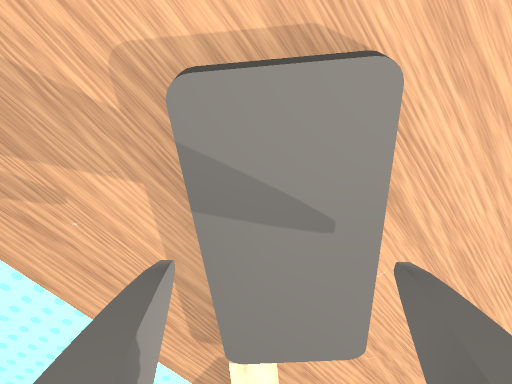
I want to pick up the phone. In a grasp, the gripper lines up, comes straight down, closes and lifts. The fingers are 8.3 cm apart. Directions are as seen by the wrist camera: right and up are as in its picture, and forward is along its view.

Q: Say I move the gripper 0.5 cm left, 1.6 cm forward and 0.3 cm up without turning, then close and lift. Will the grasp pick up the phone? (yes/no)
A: no
